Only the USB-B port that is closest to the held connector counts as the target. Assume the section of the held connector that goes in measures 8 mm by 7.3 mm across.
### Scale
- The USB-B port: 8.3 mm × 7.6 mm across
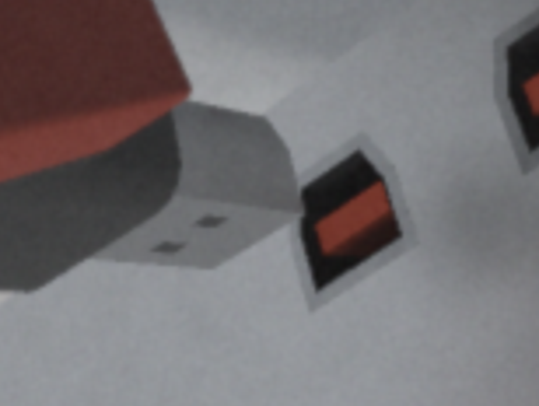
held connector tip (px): (249, 189)
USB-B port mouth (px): (344, 216)
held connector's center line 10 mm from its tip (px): (119, 168)
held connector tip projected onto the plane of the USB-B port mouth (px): (363, 206)
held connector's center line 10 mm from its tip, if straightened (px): (119, 168)
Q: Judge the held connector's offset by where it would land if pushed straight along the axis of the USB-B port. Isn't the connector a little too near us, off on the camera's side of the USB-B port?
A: Yes
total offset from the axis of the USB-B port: 1.7 mm
